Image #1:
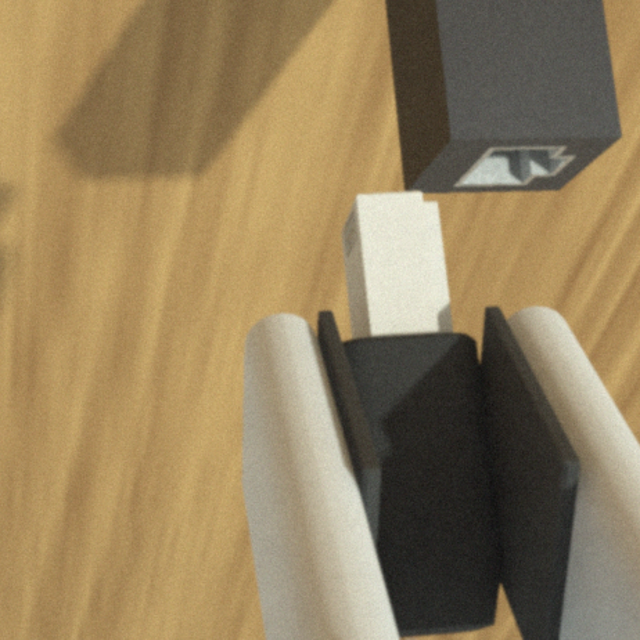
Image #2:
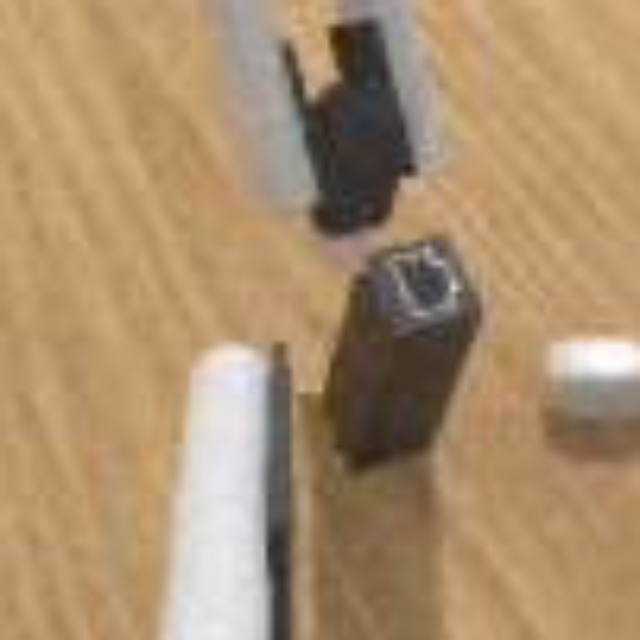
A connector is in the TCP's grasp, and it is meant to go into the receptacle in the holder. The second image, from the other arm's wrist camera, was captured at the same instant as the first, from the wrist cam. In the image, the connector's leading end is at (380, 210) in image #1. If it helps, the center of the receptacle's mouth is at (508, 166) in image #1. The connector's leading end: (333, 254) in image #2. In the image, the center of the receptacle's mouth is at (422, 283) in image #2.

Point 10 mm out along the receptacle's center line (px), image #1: (519, 254)
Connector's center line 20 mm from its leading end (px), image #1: (401, 401)
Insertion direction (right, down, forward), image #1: [-0.07, -0.96, 0.26]
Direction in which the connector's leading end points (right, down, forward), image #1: [-0.08, -0.95, 0.31]
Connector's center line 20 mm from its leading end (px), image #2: (346, 186)
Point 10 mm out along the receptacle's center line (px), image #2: (431, 254)
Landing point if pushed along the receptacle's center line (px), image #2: (328, 274)
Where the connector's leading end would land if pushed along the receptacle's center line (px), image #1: (374, 149)

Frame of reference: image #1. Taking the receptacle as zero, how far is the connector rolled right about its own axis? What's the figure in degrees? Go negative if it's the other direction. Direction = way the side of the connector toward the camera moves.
-4

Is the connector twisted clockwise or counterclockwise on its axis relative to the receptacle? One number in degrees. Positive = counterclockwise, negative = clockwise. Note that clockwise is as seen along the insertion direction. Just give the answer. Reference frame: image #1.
4

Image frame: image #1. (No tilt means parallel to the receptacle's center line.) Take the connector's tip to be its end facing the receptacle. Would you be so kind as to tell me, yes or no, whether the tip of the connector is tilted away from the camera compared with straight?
Yes

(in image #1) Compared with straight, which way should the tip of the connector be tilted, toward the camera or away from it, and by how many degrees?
Toward the camera, 3°

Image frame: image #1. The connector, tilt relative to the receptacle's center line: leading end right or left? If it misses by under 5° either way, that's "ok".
ok

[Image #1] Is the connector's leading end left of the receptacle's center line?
Yes

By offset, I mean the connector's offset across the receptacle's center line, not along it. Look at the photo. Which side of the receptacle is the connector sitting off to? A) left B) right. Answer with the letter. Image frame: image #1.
A

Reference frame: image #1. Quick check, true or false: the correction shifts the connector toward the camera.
False

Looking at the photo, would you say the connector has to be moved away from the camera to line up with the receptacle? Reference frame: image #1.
Yes

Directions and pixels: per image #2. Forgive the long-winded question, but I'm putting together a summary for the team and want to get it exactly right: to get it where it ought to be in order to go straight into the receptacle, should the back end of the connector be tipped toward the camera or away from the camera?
Toward

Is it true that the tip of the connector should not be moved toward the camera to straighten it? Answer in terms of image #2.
Yes
